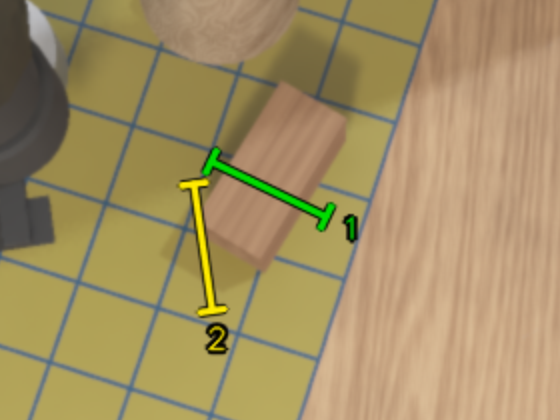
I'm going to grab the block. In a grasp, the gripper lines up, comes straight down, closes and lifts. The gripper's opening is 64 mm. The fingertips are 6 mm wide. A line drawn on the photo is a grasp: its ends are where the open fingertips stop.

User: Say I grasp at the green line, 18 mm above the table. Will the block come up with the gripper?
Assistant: Yes.
